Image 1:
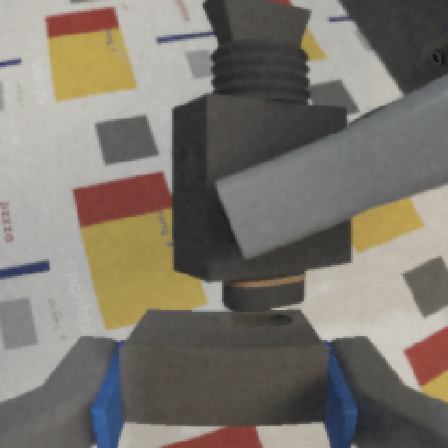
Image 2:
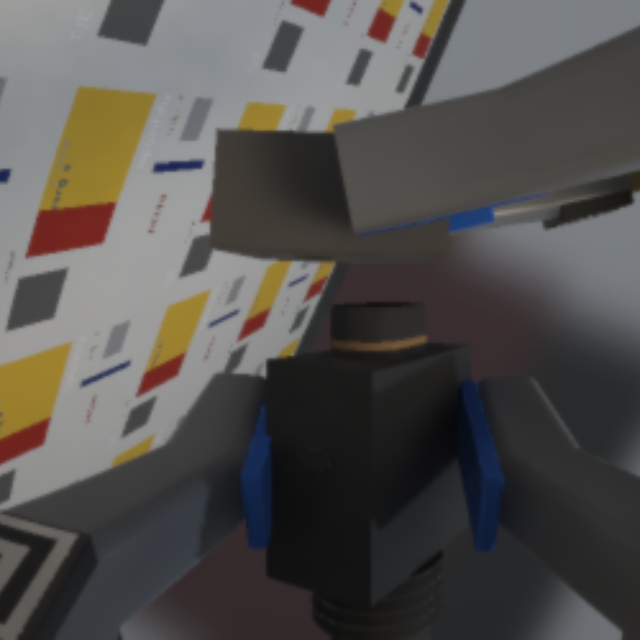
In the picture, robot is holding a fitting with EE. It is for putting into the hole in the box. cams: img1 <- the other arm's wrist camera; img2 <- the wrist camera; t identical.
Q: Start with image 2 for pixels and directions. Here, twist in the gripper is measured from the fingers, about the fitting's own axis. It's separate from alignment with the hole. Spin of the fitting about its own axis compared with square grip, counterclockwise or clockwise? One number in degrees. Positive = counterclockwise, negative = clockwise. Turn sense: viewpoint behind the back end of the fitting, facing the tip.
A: 29
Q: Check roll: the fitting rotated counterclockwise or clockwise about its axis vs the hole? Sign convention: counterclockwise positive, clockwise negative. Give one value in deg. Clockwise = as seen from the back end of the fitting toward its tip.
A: 29
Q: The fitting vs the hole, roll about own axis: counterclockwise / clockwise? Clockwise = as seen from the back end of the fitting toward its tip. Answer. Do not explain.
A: Counterclockwise
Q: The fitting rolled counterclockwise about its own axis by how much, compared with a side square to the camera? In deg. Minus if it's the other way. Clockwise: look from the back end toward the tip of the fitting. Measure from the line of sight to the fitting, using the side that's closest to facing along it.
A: 28
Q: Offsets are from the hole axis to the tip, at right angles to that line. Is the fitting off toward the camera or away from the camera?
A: toward the camera
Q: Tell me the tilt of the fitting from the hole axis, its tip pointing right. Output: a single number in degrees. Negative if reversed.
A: 0
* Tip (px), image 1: (264, 303)
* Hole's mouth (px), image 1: (253, 320)
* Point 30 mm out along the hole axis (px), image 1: (253, 185)
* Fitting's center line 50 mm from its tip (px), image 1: (259, 50)
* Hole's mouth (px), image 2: (298, 257)
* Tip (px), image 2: (380, 304)
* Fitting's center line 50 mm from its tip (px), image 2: (377, 617)
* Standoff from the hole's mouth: 7 mm
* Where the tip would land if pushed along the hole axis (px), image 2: (380, 259)
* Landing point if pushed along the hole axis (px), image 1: (264, 335)
